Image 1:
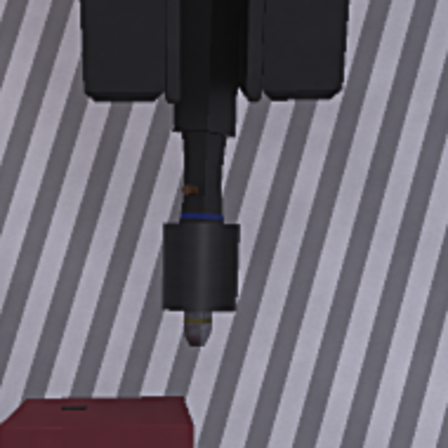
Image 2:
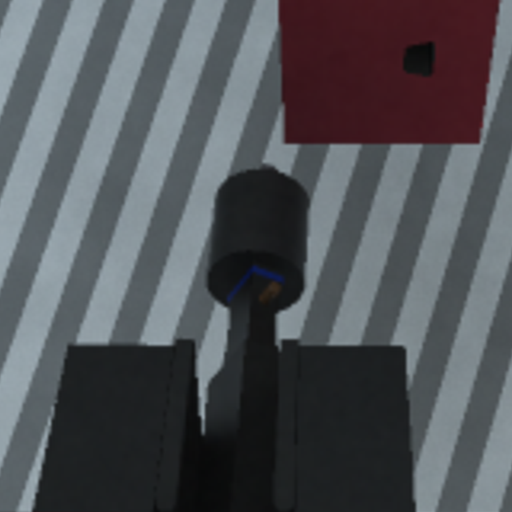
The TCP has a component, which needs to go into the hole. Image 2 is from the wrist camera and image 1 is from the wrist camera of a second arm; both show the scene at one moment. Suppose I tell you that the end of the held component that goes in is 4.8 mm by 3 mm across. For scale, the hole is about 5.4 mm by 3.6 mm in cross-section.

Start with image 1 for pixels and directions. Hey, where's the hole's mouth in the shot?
(74, 408)
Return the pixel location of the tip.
(197, 346)
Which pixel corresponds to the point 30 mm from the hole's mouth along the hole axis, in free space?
(66, 187)
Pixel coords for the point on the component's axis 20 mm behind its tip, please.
(202, 207)
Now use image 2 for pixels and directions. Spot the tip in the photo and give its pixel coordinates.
(265, 170)
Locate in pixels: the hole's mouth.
(419, 59)
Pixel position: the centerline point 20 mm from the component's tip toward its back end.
(254, 299)
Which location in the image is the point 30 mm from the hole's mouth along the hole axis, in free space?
(428, 263)
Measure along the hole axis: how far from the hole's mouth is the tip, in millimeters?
7.9 mm
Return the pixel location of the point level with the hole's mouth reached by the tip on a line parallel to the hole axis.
(266, 121)
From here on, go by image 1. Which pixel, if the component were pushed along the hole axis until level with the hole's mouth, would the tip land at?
(198, 398)
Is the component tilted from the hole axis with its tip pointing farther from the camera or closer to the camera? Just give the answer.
Farther
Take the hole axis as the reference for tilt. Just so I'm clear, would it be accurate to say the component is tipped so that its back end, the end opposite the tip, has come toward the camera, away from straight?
Yes
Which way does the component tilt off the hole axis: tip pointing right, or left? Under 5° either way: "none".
none
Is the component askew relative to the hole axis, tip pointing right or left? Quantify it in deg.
2° left
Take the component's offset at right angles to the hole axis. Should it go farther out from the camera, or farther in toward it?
Farther in toward the camera, 10.1 mm.
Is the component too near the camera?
No
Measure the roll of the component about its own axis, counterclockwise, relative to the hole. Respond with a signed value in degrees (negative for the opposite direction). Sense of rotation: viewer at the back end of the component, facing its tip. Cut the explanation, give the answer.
-29
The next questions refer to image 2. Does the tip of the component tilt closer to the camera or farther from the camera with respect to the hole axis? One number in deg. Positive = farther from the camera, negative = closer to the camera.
+3
